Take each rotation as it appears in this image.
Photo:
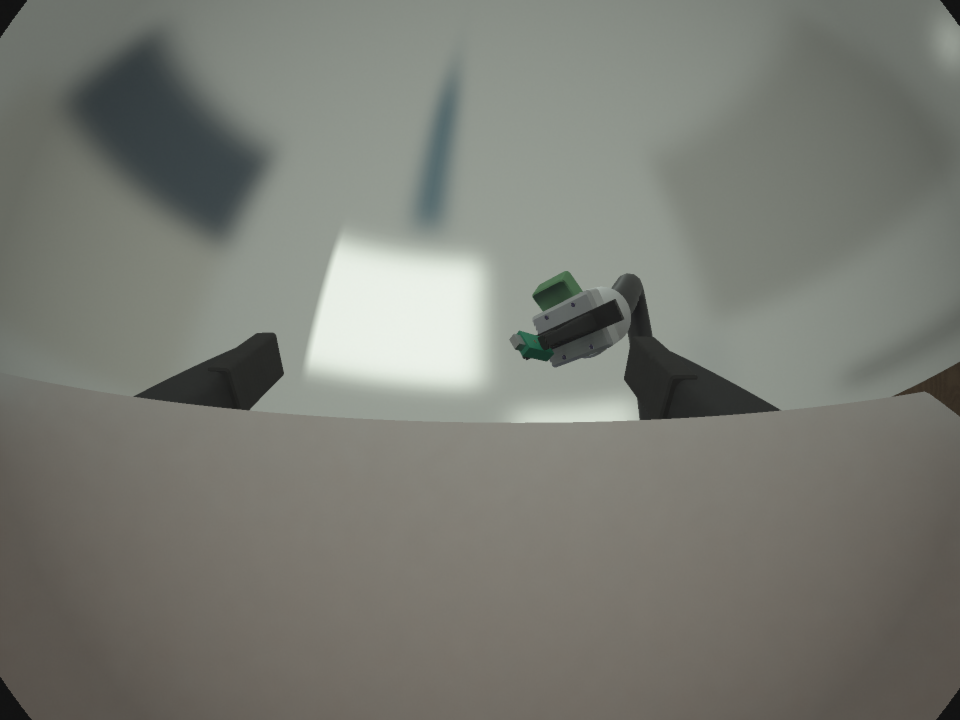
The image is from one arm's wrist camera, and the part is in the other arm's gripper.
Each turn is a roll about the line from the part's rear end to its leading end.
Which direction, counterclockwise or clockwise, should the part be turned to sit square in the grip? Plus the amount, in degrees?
26 degrees clockwise

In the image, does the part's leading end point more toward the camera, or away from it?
Toward

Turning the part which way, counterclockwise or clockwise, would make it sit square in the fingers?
Clockwise
